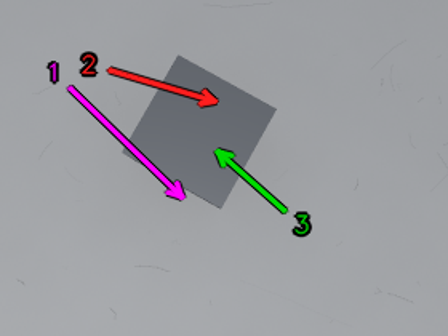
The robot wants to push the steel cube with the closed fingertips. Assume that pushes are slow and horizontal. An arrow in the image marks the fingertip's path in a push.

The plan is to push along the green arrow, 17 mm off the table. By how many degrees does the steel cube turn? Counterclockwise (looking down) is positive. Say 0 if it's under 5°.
0
